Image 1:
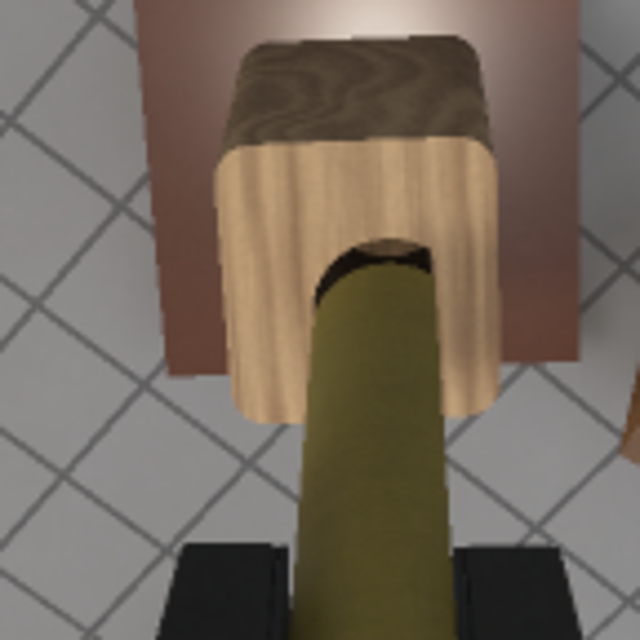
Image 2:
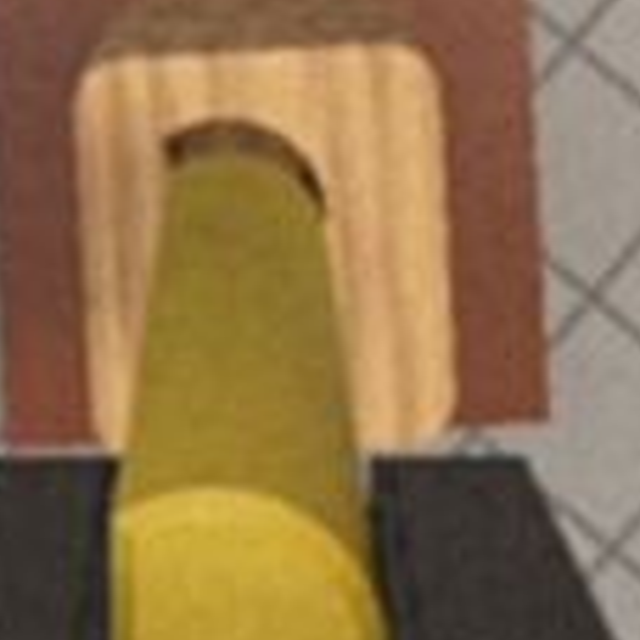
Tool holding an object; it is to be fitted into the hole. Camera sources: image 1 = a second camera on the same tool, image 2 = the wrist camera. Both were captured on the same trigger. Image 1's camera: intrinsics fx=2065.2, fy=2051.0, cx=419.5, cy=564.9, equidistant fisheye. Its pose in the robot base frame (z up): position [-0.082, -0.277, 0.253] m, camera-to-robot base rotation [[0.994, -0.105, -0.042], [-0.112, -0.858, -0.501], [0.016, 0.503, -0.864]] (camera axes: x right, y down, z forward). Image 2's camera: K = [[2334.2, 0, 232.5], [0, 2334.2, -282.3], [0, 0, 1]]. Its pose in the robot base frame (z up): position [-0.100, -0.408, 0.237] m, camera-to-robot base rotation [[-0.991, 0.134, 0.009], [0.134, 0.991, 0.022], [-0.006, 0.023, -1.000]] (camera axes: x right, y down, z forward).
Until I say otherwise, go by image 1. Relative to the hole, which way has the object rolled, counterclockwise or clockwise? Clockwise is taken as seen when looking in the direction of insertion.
Clockwise

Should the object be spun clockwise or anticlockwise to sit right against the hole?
anticlockwise

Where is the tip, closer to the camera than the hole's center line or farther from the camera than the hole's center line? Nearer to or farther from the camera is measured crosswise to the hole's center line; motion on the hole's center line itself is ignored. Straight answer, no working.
Closer

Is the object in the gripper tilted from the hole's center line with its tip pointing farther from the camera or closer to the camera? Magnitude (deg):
0°
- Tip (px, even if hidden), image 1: (389, 330)
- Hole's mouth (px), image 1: (389, 309)
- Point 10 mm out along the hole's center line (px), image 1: (389, 346)
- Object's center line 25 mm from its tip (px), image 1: (389, 437)
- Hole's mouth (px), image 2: (226, 217)
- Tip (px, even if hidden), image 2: (226, 251)
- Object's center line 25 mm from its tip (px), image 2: (223, 345)
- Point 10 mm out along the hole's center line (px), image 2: (225, 248)
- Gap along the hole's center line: 8 mm
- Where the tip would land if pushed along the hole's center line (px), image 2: (227, 227)
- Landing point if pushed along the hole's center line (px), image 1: (388, 301)

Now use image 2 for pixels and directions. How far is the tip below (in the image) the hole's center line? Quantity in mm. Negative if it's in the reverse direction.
1

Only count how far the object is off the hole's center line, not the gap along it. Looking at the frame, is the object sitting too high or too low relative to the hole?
Too low
